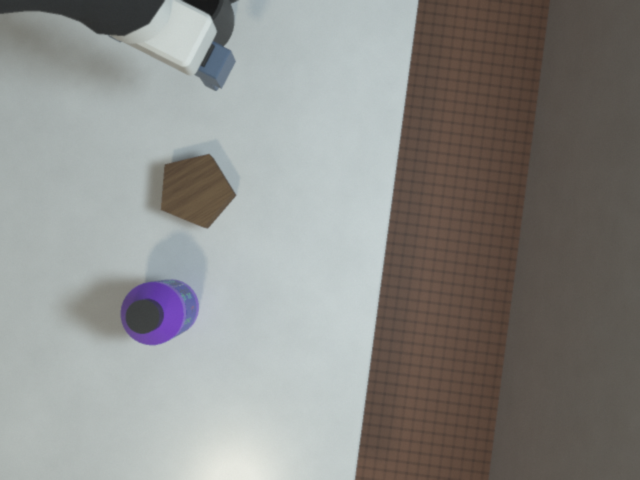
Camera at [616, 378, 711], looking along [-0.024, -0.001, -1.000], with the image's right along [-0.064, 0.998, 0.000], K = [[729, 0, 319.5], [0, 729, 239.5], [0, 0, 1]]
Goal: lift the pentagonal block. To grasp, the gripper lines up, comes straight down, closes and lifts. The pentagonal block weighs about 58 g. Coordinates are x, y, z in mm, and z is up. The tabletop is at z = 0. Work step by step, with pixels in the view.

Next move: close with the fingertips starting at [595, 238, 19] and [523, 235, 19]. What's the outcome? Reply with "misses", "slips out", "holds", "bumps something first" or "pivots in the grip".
Open fingertips: [174, 226] and [176, 150]
Their height above the table: 19 mm
Way in: clear.
The fingers overlap it by 11 mm from their tips.
Width at the pads: 53 mm
Once gripped, the pads press on it about 20° from head-on.
Weight: about 58 g
Center of mass: [196, 191], 21 mm horizontally from the middle of where it's gripped
The pads can hold that.
Answer: holds
